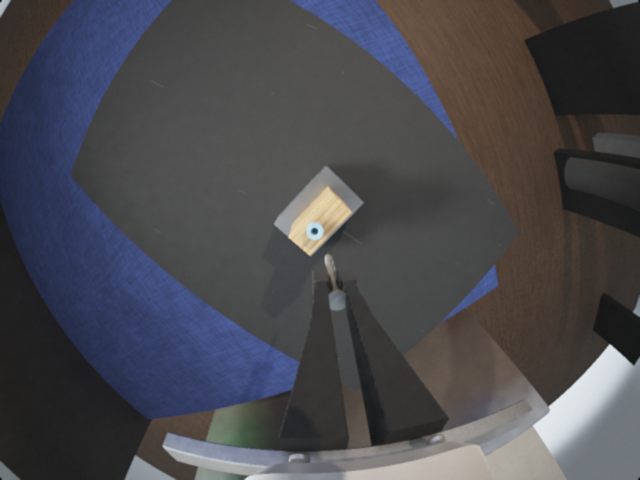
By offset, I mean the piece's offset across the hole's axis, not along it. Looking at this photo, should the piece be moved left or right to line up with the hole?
It should be moved left.
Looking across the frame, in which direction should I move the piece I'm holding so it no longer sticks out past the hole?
To the left.
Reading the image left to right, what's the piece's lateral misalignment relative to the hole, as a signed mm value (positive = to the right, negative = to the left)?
+8 mm
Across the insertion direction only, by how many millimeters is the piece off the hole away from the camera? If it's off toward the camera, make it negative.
+17 mm
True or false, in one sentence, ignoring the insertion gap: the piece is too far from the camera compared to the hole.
True, it is too far from the camera.
